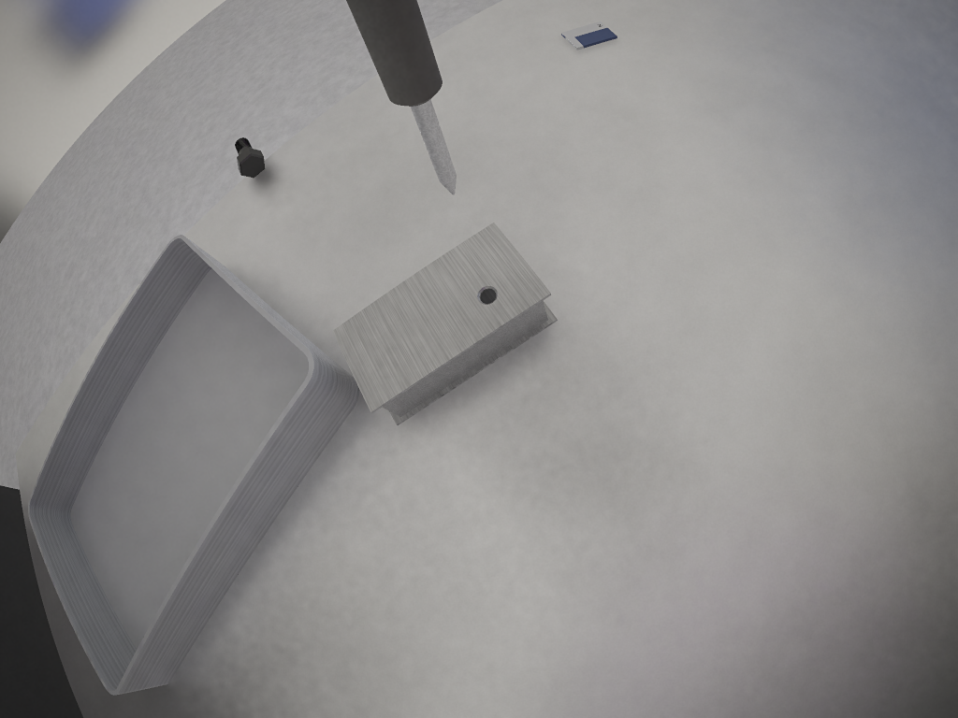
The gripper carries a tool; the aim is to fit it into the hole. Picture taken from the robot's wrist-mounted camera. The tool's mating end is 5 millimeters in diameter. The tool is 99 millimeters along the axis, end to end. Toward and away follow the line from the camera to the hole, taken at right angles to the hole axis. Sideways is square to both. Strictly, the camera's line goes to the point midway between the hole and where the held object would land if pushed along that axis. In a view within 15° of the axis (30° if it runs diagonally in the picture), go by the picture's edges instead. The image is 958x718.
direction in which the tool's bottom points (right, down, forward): [0.18, 0.33, 0.93]
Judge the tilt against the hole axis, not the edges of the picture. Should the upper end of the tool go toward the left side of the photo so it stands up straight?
Yes
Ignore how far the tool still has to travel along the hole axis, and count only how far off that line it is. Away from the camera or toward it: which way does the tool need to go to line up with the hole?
away
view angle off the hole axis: 30 degrees
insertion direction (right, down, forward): [0.24, 0.32, 0.92]
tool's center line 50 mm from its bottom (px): (400, 49)
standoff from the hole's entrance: 68.5 mm
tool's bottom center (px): (453, 194)
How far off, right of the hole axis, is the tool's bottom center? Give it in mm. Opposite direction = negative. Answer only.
5.0
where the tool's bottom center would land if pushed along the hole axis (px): (502, 298)
